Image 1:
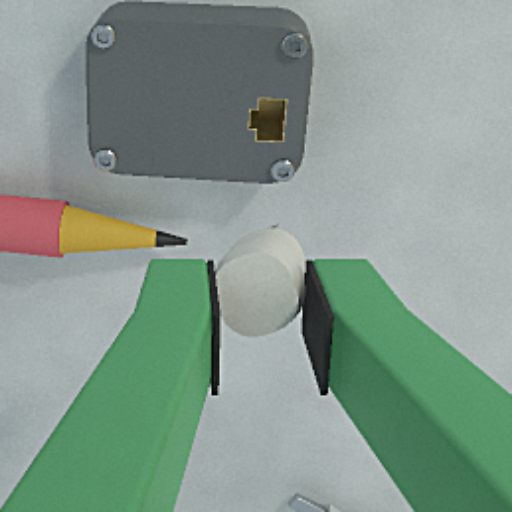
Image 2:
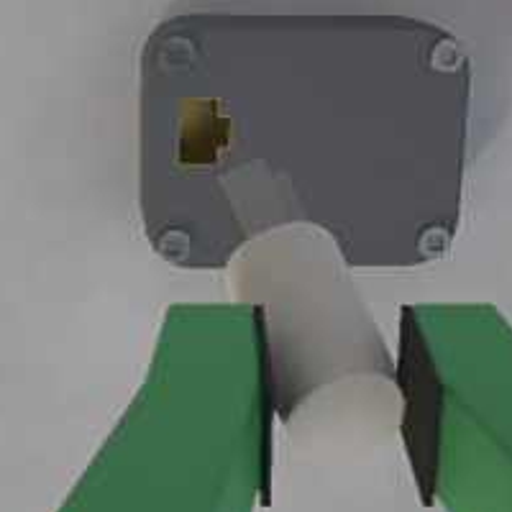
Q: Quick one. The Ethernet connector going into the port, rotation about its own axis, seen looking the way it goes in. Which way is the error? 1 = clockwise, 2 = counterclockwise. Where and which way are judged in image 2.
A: 2
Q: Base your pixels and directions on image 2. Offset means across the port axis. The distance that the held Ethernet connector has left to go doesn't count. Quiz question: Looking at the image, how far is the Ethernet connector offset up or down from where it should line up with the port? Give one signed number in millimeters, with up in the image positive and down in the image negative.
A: +4 mm
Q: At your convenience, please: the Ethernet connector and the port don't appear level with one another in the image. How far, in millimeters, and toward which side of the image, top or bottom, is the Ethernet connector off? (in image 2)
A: Toward the top, 4 mm
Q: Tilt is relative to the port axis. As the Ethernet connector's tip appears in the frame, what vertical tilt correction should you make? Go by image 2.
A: Tip tilted down
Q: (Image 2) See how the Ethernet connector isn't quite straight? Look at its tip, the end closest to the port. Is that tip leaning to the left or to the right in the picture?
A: Left
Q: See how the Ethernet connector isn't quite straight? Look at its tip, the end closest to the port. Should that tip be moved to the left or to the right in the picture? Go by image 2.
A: Right
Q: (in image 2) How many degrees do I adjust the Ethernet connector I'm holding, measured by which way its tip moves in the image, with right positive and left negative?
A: 6°
